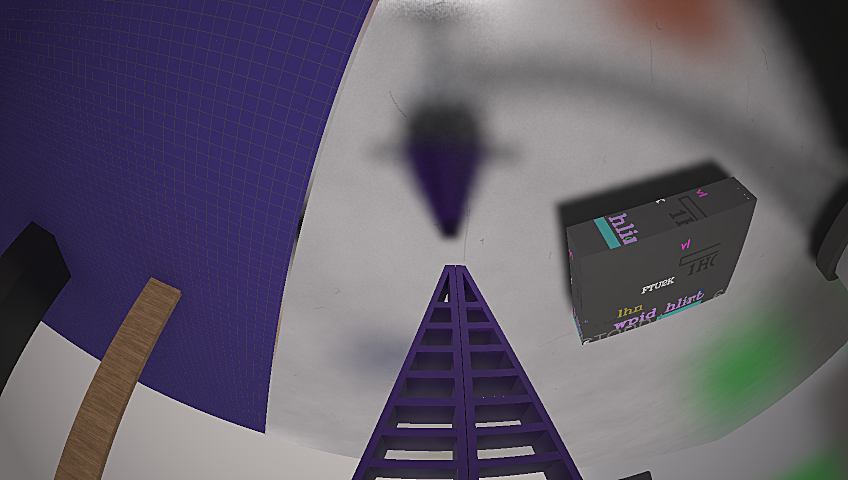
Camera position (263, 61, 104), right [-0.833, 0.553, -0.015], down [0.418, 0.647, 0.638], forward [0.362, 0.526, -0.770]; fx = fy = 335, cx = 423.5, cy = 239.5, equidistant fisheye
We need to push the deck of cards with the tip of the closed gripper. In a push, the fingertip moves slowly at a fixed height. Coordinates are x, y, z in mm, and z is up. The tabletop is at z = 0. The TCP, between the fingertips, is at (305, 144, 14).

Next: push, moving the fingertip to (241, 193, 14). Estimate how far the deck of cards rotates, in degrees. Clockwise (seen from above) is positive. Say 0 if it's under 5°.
0

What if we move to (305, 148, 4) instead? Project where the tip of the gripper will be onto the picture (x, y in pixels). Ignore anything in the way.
(457, 263)

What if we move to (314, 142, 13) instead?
(433, 279)

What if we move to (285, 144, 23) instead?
(506, 271)

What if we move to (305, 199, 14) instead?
(509, 340)

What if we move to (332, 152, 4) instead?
(410, 292)
